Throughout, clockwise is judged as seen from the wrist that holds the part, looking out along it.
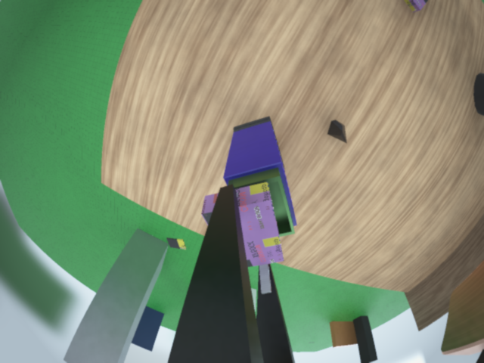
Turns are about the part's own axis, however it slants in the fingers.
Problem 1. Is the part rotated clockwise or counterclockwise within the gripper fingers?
clockwise
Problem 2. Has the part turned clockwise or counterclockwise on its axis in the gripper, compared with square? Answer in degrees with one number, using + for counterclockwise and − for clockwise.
-4.7
